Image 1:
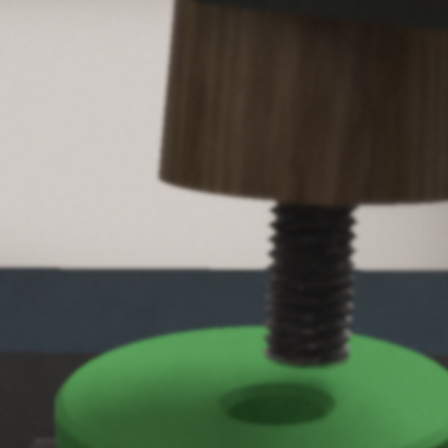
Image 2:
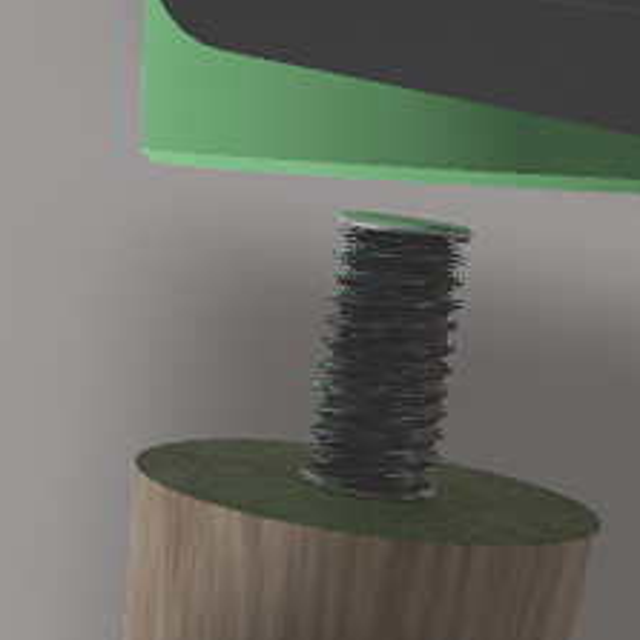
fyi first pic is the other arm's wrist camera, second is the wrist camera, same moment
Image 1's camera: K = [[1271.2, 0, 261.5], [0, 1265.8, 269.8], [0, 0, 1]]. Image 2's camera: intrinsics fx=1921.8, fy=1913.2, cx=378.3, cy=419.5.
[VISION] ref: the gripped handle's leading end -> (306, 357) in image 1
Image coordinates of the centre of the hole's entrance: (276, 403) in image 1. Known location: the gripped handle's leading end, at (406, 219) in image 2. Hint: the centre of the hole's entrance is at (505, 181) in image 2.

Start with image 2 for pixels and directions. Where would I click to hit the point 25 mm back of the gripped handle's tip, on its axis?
(358, 559)

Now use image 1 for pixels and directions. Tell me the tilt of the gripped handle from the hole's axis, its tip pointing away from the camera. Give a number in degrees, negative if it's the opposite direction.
-4

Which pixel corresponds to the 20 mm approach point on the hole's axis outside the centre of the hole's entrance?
(277, 221)

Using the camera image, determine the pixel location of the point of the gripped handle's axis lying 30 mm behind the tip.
(319, 86)

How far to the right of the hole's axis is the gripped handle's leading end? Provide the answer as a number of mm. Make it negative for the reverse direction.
3

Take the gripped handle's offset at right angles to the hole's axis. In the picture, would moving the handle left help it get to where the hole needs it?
Yes

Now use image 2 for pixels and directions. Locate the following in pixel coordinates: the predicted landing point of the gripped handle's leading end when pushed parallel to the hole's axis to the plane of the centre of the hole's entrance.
(408, 175)

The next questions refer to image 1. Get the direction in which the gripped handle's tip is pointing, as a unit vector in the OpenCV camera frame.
[-0.04, 0.98, 0.19]

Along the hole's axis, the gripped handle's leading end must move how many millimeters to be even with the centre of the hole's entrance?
3 mm

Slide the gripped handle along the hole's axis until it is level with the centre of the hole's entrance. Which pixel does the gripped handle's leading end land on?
(305, 384)

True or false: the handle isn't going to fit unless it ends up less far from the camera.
True

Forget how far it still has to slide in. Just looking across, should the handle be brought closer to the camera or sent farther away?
closer

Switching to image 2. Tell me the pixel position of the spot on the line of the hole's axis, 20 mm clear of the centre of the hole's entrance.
(487, 459)

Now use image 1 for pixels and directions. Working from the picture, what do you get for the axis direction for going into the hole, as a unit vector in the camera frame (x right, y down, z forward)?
[0.00, 0.97, 0.26]

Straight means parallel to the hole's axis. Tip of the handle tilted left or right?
Left
